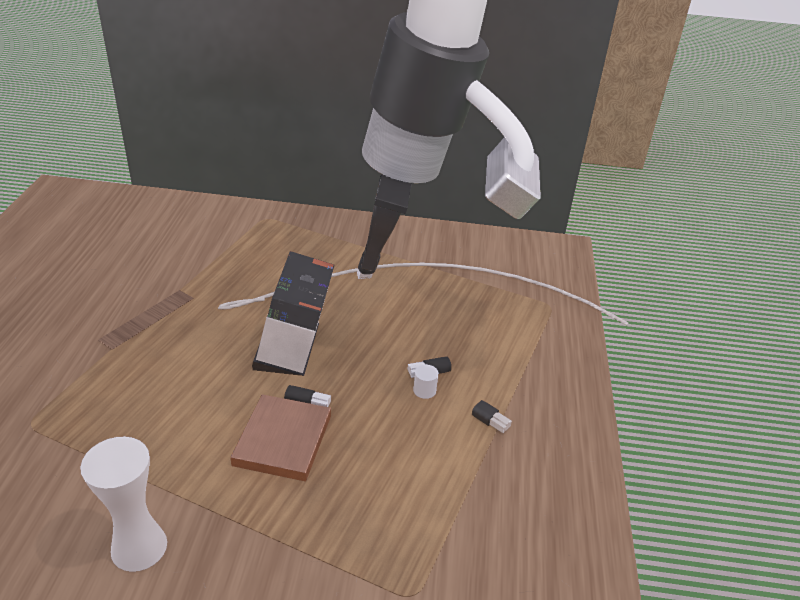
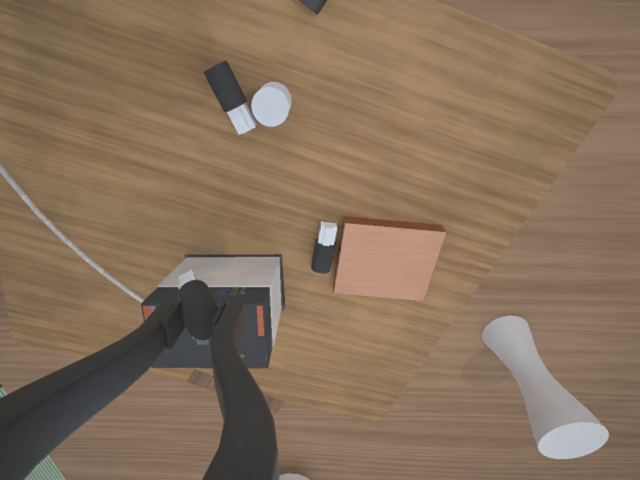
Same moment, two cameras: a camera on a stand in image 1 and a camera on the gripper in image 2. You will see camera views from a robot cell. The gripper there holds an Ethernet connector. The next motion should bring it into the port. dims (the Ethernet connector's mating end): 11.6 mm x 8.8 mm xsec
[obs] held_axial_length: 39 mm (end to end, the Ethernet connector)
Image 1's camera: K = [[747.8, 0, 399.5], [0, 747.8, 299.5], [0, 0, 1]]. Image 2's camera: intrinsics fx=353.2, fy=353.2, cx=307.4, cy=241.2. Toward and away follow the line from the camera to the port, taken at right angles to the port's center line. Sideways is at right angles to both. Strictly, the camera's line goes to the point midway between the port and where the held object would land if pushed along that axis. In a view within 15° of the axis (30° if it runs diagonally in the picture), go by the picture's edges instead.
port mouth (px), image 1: (307, 279)
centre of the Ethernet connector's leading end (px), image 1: (364, 275)
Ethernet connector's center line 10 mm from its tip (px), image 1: (365, 270)
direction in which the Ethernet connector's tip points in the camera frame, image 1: [-0.21, 0.40, 0.89]
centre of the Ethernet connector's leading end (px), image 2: (191, 282)
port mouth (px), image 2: (201, 335)
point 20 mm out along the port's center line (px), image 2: (190, 356)
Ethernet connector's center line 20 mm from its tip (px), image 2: (197, 300)
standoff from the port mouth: 29.8 mm
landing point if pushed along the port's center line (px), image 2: (209, 260)
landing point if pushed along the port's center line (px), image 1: (355, 300)

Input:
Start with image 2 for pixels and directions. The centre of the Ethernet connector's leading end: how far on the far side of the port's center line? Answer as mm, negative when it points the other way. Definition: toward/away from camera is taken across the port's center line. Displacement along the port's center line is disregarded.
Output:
-43.8

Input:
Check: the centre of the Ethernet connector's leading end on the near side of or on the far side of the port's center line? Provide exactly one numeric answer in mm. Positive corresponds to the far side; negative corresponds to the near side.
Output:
-43.8

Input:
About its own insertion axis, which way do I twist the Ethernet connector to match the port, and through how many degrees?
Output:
Clockwise, through 23 degrees.

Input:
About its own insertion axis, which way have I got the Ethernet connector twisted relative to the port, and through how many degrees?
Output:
Counterclockwise, through 23 degrees.

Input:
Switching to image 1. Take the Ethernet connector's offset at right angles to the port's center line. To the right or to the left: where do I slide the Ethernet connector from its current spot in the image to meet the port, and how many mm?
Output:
To the left, 47.4 mm

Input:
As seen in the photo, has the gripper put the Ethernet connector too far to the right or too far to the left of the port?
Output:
It has put it too far to the right.
